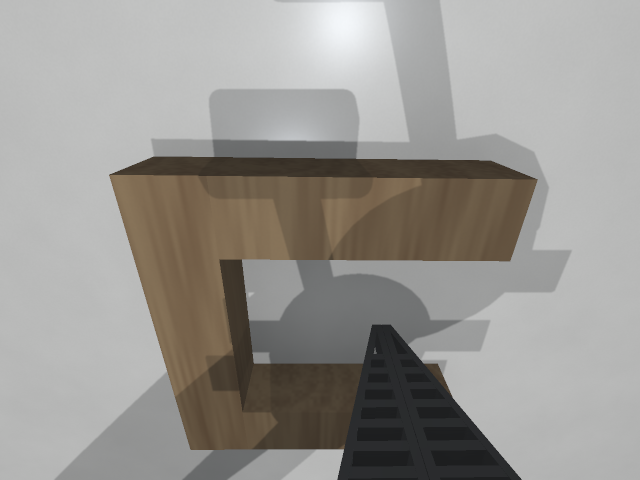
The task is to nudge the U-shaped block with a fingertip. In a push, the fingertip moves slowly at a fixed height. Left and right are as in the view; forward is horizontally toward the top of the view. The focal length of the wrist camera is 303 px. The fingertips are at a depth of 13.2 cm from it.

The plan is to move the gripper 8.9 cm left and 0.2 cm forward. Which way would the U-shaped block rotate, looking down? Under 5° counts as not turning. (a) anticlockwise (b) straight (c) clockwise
b
